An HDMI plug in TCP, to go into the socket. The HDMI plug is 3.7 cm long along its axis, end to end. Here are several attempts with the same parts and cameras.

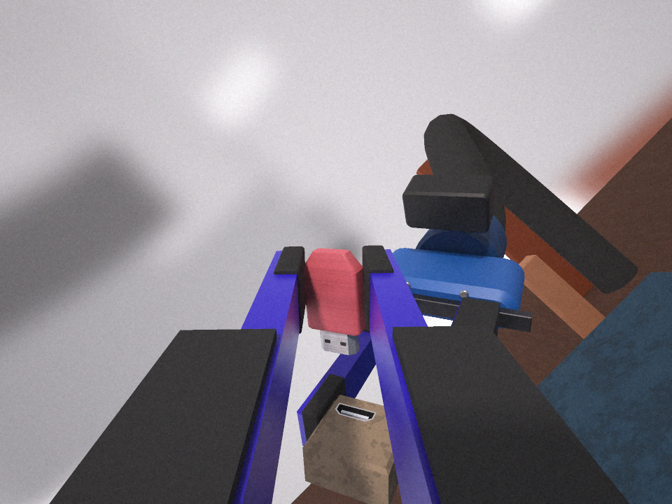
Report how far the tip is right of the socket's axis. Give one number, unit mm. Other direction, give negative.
-4.9
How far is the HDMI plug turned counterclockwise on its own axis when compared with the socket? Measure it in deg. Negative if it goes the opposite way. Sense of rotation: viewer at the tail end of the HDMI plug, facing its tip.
-2
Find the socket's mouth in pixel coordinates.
[354, 412]
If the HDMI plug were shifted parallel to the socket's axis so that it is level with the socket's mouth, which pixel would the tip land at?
[342, 416]

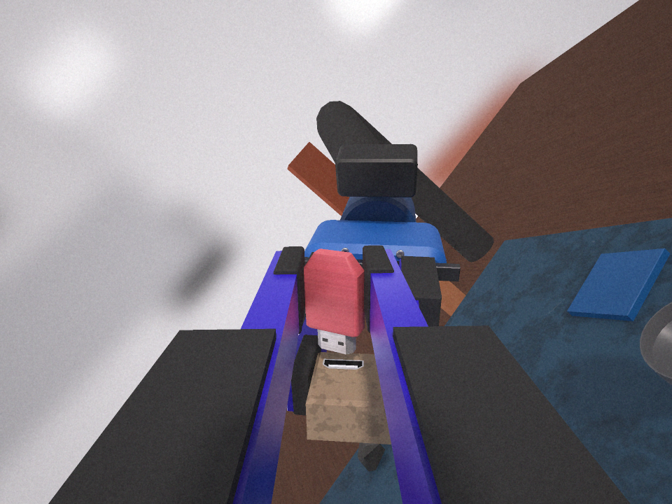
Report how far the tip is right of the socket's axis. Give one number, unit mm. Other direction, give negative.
-2.6
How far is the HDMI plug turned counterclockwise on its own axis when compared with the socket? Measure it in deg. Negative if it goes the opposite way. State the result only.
-20
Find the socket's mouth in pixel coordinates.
[343, 364]
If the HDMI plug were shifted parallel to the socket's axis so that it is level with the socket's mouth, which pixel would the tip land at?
[336, 371]

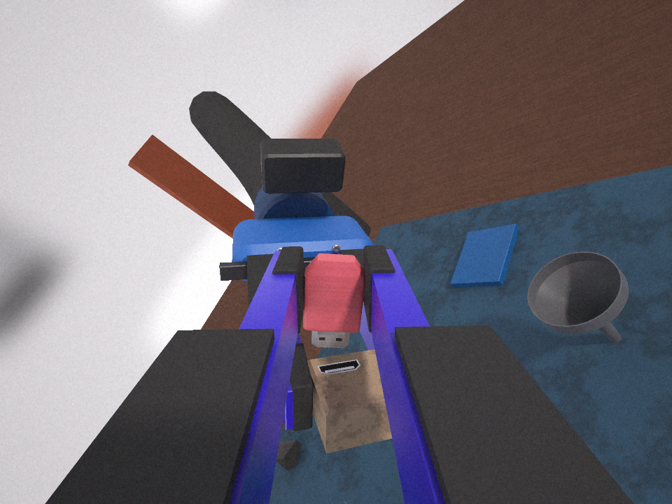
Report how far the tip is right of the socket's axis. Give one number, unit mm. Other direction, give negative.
-3.7
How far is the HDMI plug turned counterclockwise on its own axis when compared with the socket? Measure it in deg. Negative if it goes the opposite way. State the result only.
-16
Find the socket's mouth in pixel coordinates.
[339, 367]
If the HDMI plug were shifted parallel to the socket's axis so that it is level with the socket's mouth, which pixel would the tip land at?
[329, 361]

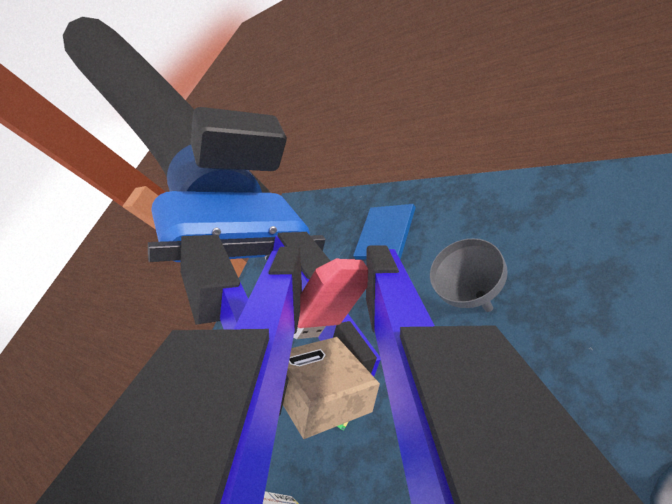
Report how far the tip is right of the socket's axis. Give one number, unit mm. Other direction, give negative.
-2.4
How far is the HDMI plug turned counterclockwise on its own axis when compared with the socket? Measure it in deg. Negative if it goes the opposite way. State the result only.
0
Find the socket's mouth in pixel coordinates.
[307, 358]
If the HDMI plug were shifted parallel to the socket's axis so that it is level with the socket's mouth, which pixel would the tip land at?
[301, 360]

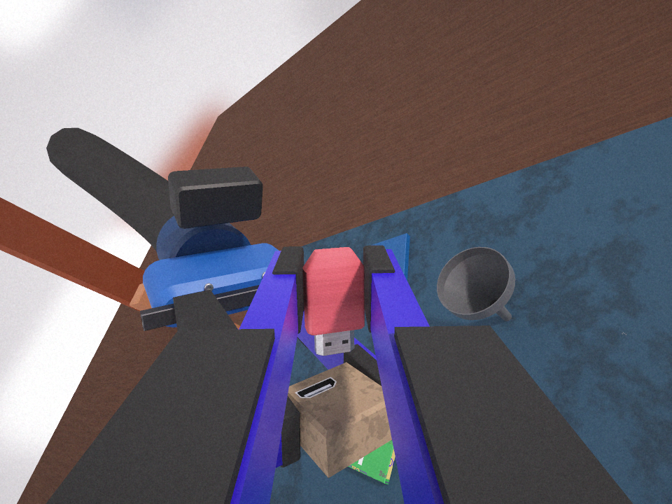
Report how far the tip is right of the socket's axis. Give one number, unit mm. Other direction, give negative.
7.1
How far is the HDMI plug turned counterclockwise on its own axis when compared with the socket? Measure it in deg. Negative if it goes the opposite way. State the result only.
-20
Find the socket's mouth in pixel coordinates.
[317, 388]
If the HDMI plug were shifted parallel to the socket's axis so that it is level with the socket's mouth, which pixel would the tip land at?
[337, 386]

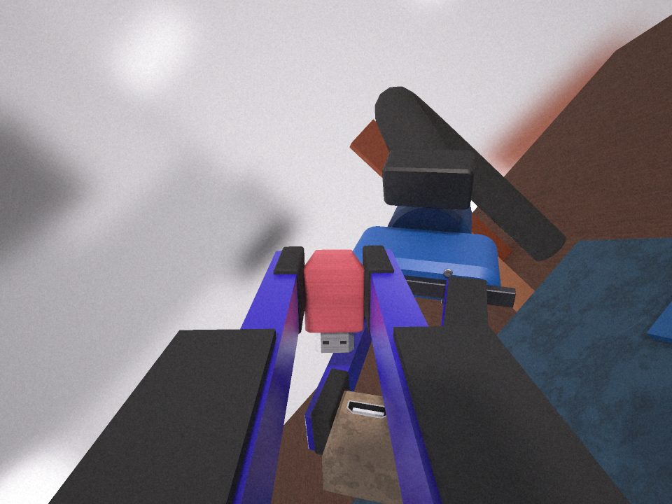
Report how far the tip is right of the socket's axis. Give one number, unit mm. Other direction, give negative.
-11.9
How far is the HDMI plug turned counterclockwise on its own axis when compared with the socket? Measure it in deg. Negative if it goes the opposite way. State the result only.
15
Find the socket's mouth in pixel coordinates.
[368, 409]
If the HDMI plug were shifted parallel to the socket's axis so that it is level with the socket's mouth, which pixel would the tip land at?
[335, 392]
